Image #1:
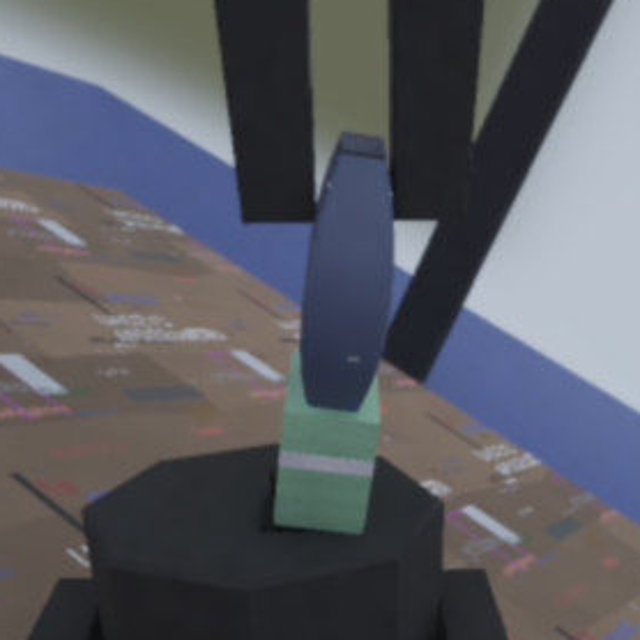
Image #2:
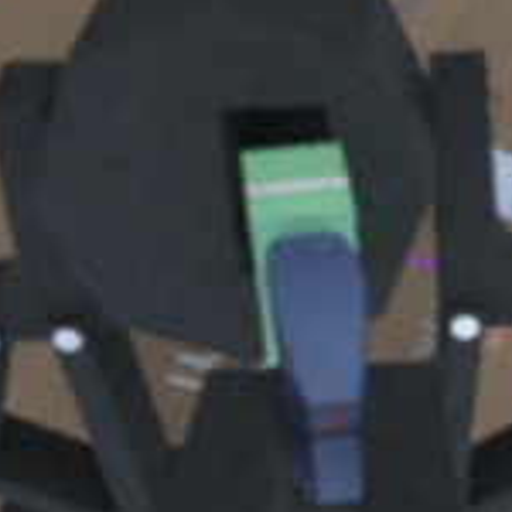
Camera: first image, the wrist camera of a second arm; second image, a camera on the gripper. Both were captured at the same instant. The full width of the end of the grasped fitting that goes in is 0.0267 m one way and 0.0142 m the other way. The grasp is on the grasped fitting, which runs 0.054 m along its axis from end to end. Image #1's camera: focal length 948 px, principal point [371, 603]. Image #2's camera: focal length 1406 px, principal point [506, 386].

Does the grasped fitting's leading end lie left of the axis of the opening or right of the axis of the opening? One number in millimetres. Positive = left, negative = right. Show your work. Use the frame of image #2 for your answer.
Leading end at [297, 220], opening at [281, 192]
Gap along the axis ≈ 2.4 mm
Pushed straight in, it lands at [298, 213]
Its miss has a component of 20.1 px right
Scale that way ≈ 6.58 px/mm
Offset = 20.1 / 6.58 = 3.1 mm
Answer: -3.1
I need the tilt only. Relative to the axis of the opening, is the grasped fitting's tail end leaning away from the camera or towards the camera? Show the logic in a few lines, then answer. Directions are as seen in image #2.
Leading end at [297, 220]
50 mm back along its center line: [334, 435]
If it were straight, that would be at [270, 409]
The difference has a component of 20.3 px away from the camera
At about 6.43 px/mm, that's 20.3 / 6.43 = 3.2 mm
Its tail end leans asin(3.2 / 50) = 4° that way, so its leading end points towards the camera
Answer: Away
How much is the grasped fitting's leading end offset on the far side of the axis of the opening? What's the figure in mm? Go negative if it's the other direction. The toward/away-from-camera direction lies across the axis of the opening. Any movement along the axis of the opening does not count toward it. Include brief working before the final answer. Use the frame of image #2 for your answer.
Image #2: leading end at [297, 220], opening at [281, 192]
Image #1: leading end at [319, 491], opening at [307, 497]
Let g be the gap along the axis, d the offset away from image #2's camera, and s the offset to the right in image #2
s ≈ 3.1 mm
In image #2 it looks 3.7 mm out along the axis: 0.46 g + 0.89 d - 0.01 s = 3.7
In image #1 it looks 0.9 mm out along the axis: 0.93 g - 0.36 d - 0.1 s = 0.9
Solving: g = 2.4 mm, d = 2.9 mm
Answer: +2.9
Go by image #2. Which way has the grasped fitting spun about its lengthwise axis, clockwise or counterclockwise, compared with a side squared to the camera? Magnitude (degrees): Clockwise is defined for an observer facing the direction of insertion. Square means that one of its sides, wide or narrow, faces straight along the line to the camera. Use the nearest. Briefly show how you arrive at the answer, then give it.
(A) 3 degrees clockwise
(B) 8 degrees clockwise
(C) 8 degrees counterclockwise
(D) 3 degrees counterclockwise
Across its leading end, its midline runs from [253, 225] to [341, 215]
Square to the camera, that would run from [254, 227] to [341, 213]
So it's rolled about 3° clockwise
Answer: A
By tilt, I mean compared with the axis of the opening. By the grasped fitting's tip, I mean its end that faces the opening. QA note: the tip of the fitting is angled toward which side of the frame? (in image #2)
Left
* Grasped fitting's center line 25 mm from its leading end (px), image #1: [337, 348]
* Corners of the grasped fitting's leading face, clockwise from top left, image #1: [284, 454], [358, 463], [360, 533], [275, 524]
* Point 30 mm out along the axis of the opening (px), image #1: [299, 320]
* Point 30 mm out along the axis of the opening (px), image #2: [264, 292]
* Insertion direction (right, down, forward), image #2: [-0.06, -0.57, 0.82]
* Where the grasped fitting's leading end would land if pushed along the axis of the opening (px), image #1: [320, 505]
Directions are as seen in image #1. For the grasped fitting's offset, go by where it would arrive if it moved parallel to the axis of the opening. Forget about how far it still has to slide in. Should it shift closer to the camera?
No
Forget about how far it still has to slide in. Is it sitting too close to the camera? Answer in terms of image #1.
Yes
